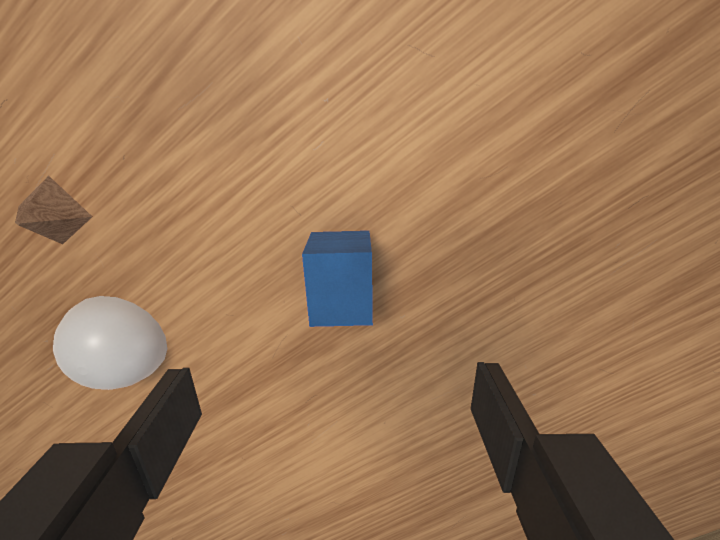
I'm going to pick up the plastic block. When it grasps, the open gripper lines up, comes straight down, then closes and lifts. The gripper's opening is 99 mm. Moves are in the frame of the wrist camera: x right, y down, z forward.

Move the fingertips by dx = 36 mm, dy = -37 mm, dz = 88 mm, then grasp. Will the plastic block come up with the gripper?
No

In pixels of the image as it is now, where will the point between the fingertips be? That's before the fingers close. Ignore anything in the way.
[404, 279]

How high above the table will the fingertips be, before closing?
29 mm

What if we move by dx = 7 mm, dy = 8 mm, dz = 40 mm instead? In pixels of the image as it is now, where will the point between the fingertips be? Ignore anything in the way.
[356, 376]

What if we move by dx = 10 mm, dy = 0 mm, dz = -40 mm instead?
[365, 444]
